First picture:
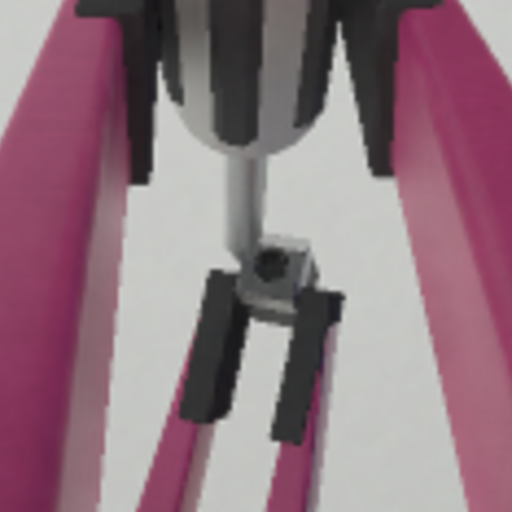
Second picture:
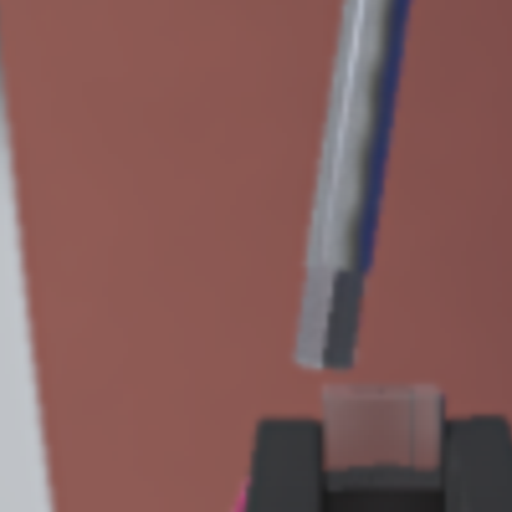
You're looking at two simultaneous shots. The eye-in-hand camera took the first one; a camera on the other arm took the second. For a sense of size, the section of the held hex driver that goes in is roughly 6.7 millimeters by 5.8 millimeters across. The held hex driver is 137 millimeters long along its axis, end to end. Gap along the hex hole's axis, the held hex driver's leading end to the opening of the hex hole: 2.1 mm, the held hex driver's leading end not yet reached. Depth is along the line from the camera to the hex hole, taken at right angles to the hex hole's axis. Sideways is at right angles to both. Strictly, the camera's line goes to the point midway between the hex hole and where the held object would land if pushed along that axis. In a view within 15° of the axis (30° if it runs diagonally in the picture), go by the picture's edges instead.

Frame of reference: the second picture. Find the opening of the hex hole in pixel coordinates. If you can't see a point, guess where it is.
(381, 389)
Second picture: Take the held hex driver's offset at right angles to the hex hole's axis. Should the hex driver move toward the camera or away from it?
toward
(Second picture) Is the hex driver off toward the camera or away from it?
away
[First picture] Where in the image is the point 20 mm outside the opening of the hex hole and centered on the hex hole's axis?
(257, 234)
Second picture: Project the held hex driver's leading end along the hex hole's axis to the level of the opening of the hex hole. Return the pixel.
(324, 387)
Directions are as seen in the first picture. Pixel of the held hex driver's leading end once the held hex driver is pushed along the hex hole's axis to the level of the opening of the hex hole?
(245, 249)
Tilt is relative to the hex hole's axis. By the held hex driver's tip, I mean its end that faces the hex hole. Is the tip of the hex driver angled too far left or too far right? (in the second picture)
Too far left
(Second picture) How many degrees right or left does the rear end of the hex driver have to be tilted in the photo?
9° left.
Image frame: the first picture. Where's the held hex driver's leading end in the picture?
(243, 246)
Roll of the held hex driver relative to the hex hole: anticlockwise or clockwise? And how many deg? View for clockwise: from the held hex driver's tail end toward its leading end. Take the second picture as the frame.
Hard to tell from this view: somewhere between 15° clockwise and 16° anticlockwise. I'd look again from closer, or from another side.
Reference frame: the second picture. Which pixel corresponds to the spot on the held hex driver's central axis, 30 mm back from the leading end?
(367, 74)
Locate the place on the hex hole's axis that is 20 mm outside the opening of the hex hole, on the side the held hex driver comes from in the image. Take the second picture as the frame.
(380, 188)
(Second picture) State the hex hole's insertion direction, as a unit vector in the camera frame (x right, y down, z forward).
[0.01, 1.00, 0.05]
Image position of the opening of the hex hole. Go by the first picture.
(271, 265)
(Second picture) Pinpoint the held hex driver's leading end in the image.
(323, 366)
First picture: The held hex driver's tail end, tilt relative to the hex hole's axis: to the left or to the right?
right
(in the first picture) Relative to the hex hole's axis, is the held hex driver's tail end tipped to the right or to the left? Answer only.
right
